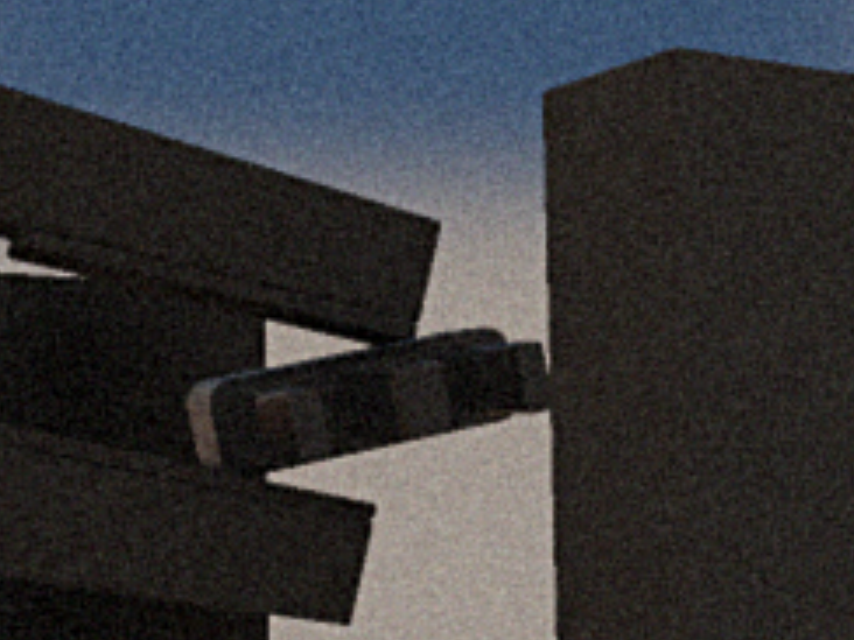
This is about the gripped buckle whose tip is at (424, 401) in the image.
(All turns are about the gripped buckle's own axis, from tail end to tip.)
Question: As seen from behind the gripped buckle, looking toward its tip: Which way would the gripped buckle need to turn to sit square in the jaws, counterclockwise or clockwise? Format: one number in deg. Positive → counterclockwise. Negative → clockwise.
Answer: +25
